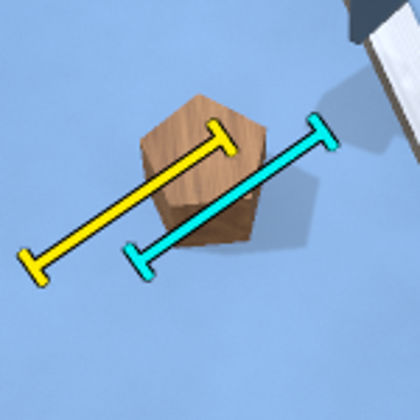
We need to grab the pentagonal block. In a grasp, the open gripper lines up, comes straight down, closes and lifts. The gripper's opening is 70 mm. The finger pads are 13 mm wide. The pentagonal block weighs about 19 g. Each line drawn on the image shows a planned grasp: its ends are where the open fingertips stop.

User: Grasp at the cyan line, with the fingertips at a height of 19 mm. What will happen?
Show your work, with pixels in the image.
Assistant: Open fingertips: [138, 262] and [323, 132]
Way in: clear.
The fingers overlap it by 15 mm from their tips.
Width at the pads: 37 mm
Once gripped, the pads press on it head-on.
Weight: about 19 g
Center of mass: [206, 175], 11 mm horizontally from the middle of where it's gripped
The pads can hold that.
Answer: It's held firmly, and lifts cleanly.
